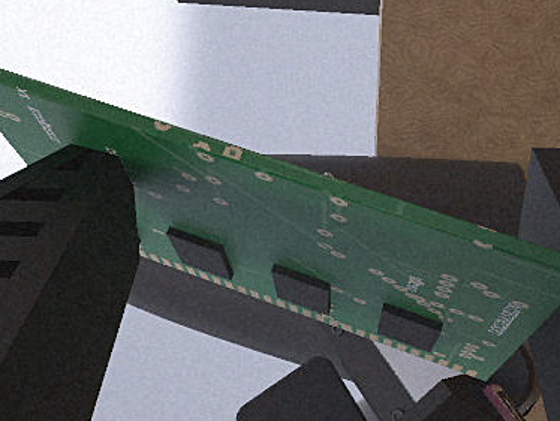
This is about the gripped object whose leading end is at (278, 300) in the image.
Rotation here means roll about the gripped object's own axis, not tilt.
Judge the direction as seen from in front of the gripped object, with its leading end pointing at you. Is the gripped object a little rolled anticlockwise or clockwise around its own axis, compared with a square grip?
anticlockwise
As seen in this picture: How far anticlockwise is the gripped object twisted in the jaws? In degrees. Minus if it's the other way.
-18
